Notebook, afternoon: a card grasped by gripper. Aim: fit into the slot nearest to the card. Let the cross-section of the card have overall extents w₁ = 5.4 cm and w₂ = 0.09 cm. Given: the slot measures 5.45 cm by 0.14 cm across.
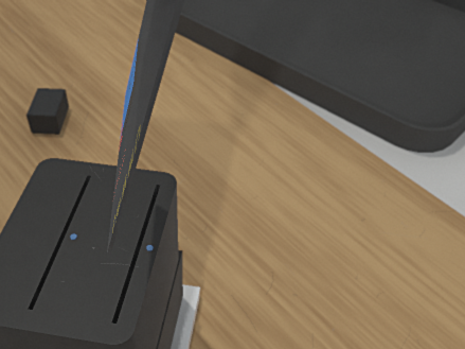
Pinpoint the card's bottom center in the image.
(118, 166)

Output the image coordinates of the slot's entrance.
(138, 246)

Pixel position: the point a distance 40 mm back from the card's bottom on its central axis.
(152, 31)

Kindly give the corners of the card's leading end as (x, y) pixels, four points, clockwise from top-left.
(124, 97), (128, 98), (111, 250), (107, 249)

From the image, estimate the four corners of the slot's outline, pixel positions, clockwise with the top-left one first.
(155, 186), (159, 186), (117, 320), (112, 320)

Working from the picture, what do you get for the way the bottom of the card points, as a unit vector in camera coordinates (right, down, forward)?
[-0.27, 0.52, 0.81]

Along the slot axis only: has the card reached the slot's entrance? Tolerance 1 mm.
No

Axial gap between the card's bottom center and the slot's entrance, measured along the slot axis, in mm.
31.5 mm

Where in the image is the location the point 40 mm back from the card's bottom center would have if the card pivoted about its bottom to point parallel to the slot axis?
(98, 12)

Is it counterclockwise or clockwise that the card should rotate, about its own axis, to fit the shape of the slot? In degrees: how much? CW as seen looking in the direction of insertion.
Clockwise, 11°

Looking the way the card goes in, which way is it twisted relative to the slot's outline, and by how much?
Counterclockwise, 11°

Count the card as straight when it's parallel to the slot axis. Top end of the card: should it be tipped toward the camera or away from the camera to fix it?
away

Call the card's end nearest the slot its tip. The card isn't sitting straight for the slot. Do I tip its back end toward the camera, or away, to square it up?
Away

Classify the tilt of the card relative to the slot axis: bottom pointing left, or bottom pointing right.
Left

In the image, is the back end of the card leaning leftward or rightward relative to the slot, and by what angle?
Rightward, 14°
